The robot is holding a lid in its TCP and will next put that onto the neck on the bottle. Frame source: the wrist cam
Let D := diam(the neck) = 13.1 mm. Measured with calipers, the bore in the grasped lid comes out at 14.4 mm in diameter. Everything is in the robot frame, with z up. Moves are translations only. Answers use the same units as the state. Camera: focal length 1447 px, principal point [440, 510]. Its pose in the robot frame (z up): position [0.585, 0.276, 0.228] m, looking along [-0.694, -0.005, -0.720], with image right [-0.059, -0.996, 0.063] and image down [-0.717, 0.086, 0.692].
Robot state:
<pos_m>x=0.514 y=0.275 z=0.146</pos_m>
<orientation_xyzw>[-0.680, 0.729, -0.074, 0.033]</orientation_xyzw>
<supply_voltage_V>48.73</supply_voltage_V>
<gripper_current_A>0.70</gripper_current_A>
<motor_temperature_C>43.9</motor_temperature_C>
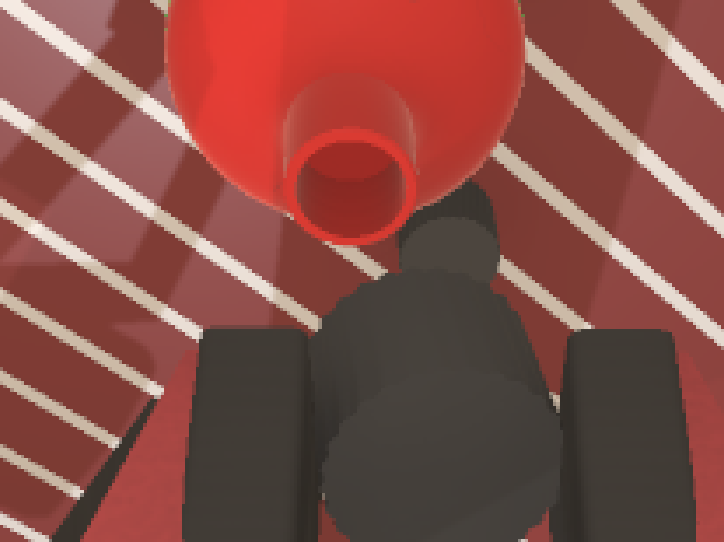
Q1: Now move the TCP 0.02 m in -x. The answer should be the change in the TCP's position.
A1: x=-0.020 y=0.000 z=0.000

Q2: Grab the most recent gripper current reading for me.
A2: 0.70 A
